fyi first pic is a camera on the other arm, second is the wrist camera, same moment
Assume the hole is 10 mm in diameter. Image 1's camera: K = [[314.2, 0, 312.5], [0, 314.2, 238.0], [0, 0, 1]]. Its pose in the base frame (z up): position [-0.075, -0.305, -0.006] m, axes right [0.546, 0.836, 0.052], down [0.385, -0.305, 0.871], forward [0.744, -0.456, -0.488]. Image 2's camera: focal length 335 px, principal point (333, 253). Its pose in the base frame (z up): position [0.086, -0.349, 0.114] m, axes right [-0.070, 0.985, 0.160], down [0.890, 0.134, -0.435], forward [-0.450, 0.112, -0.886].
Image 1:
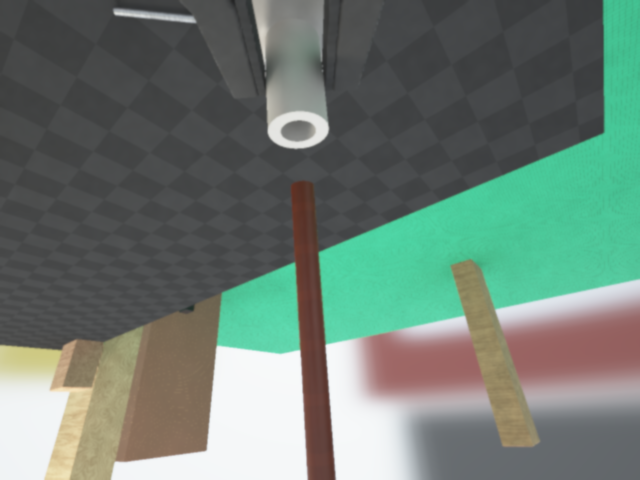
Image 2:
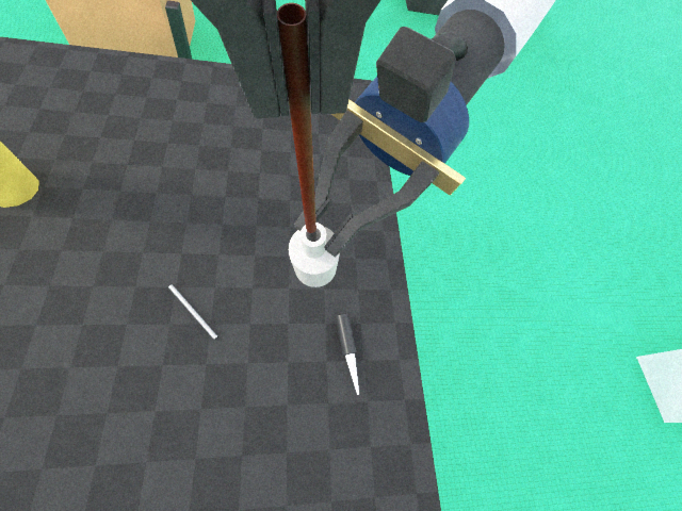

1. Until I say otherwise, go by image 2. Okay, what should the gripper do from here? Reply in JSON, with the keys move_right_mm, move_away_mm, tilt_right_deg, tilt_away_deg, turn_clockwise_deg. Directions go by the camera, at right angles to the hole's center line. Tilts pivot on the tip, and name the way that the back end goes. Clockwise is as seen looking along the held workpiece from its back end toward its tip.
{"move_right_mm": 1.1, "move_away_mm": 1.2, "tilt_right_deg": 0, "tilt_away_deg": 0, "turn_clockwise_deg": 0}
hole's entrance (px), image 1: (298, 131)
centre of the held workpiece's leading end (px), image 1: (302, 185)
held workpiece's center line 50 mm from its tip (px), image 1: (315, 386)
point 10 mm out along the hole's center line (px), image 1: (300, 163)
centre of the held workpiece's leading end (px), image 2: (311, 228)
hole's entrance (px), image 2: (313, 234)
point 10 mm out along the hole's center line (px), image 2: (313, 229)
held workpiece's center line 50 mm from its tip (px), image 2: (307, 192)
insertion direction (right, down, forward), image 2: [-0.04, 0.26, 0.97]
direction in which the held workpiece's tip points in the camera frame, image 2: [-0.03, 0.26, 0.97]
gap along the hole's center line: 16 mm
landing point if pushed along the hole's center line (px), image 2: (311, 236)
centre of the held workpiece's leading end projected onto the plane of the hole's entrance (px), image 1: (298, 134)
